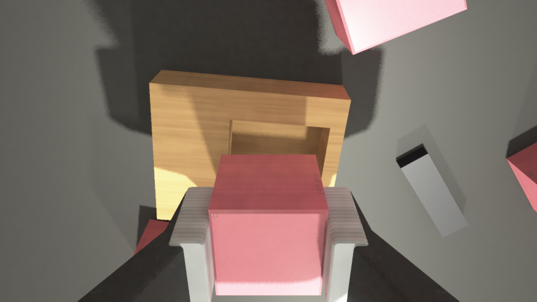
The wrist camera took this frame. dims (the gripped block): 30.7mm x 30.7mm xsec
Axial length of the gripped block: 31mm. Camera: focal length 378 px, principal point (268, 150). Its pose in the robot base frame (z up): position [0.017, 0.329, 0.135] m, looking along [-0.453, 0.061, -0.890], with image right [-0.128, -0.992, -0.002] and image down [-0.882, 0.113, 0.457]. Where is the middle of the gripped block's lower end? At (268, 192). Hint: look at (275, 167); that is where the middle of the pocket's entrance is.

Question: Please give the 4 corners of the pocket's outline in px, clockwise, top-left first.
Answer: (229, 119), (330, 127), (315, 209), (226, 203)
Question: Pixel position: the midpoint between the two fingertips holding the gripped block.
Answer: (268, 217)
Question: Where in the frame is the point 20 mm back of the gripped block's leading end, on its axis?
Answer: (268, 230)
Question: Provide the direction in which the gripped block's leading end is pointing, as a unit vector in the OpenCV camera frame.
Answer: [0.00, -0.46, 0.89]
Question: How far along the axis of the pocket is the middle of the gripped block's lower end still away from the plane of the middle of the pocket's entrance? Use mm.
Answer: 8.9 mm
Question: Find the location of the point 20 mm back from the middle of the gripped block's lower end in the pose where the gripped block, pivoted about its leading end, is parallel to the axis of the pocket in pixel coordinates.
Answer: (268, 230)
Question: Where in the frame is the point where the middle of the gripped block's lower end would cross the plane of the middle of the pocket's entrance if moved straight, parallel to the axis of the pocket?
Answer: (268, 179)
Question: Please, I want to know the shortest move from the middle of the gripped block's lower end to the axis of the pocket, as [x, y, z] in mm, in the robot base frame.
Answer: [4.6, -3.1, 0.0]
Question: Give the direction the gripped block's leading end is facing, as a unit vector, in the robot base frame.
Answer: [0.01, 0.00, -1.00]
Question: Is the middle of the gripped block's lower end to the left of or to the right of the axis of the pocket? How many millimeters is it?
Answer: 2.6 mm left
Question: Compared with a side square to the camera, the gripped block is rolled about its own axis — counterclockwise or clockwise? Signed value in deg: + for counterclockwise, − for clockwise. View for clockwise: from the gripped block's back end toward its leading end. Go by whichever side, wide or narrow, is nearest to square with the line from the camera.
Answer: 0
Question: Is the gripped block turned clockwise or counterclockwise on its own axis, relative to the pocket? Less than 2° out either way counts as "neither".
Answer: counterclockwise
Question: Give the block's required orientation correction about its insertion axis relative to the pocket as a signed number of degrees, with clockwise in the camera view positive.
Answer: 5°
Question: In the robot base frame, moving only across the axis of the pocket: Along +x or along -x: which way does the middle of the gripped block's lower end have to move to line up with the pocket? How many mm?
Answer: 4.6 mm +x
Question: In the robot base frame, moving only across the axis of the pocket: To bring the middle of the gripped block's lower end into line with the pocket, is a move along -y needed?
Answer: yes
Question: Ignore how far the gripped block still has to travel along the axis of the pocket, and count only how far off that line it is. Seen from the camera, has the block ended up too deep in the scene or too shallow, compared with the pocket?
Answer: Too deep
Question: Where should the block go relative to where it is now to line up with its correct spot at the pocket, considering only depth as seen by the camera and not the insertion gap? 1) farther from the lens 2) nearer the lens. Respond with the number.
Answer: 2
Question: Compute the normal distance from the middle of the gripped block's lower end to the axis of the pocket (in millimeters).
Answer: 5.5
